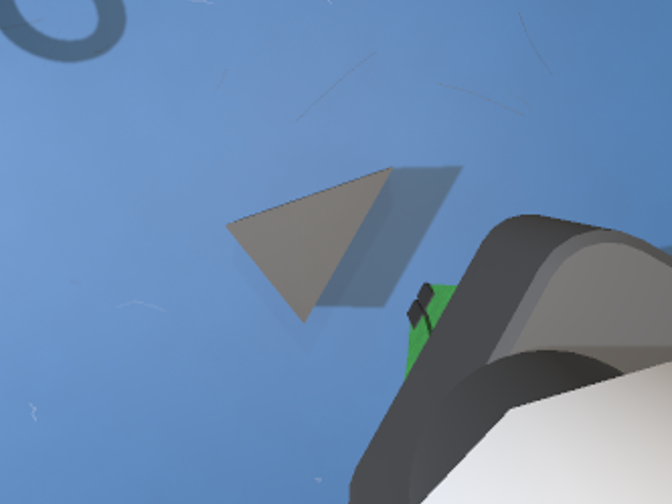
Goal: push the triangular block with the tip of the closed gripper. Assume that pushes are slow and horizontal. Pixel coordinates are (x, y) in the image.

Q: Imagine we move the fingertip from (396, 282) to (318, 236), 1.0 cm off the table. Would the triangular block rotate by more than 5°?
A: No.

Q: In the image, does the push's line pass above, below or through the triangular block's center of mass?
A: Through it

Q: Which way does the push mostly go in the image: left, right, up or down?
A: left
